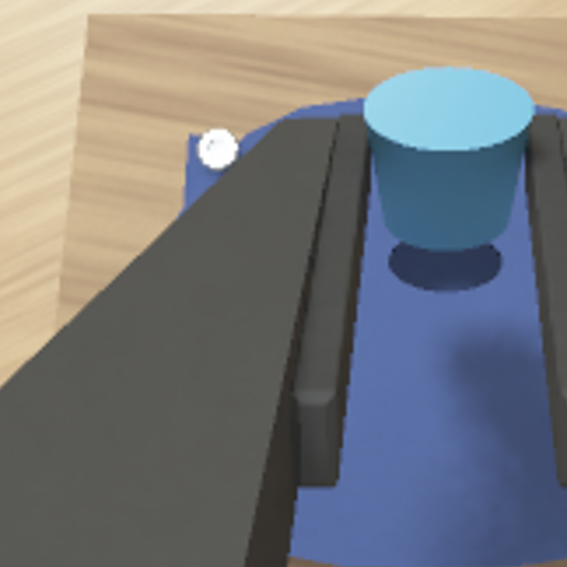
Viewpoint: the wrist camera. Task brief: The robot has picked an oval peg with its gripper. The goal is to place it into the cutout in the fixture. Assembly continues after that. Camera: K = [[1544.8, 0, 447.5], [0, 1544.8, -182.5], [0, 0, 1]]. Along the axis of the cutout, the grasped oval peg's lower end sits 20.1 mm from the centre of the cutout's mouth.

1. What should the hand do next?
Shift the oval peg 0.9 mm toward the bottom of the picture. Then slide it straight in.
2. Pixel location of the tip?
x=446, y=218
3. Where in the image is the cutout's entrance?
x=445, y=261
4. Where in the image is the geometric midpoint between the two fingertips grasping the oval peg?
x=448, y=146
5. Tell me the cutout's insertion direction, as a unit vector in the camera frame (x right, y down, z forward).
[0.00, 0.40, 0.92]
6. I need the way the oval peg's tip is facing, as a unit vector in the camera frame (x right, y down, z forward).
[0.00, 0.41, 0.91]
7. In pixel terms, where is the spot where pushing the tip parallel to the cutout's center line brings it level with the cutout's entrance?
x=446, y=252
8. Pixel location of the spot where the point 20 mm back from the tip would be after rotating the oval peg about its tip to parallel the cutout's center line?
x=446, y=175
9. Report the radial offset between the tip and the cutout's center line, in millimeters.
0.9
